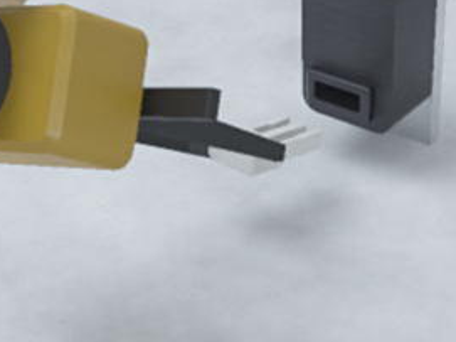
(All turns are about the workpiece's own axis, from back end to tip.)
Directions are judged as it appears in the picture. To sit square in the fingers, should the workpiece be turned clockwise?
No

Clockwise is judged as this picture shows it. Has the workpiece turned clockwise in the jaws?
Yes

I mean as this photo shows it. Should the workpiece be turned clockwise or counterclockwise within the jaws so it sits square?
Counterclockwise

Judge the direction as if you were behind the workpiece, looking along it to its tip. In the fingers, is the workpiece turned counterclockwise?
No
